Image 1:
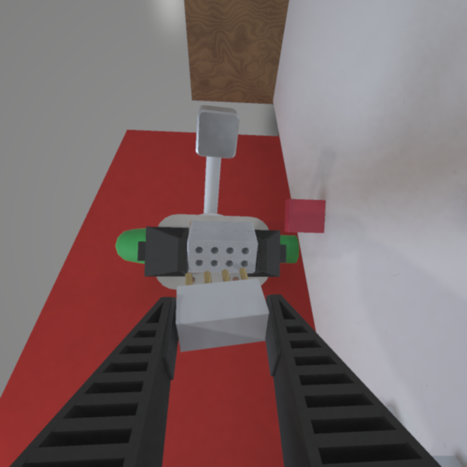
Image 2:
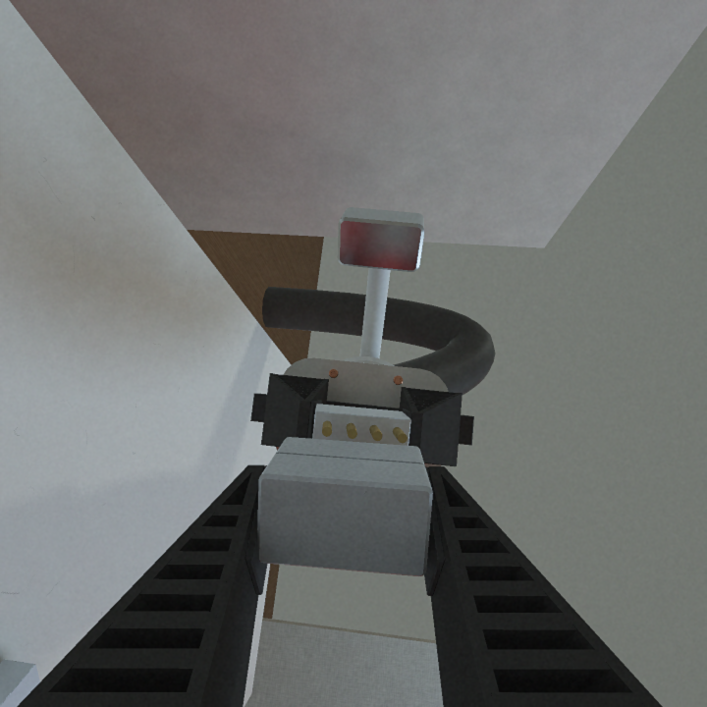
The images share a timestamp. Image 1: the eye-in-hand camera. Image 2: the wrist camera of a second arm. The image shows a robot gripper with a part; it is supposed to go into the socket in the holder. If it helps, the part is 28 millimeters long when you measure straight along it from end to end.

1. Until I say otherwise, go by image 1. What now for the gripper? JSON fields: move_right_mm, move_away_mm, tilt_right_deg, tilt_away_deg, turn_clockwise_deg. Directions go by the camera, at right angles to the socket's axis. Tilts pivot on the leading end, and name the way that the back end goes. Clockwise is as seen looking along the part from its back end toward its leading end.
{"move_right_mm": 3.0, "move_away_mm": 1.2, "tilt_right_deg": -6, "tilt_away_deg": -7, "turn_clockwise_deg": 3}
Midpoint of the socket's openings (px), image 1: (222, 257)
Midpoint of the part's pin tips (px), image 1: (216, 279)
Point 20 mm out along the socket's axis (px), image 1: (222, 281)
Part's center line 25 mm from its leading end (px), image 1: (222, 326)
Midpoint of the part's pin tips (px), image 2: (363, 447)
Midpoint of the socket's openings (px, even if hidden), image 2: (349, 477)
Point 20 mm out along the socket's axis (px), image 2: (354, 449)
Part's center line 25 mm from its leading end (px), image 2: (357, 431)
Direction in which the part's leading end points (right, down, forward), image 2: [0.06, 0.01, -1.00]
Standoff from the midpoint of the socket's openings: 19.7 mm
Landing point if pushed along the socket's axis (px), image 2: (361, 474)
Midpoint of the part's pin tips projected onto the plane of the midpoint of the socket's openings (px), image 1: (216, 255)
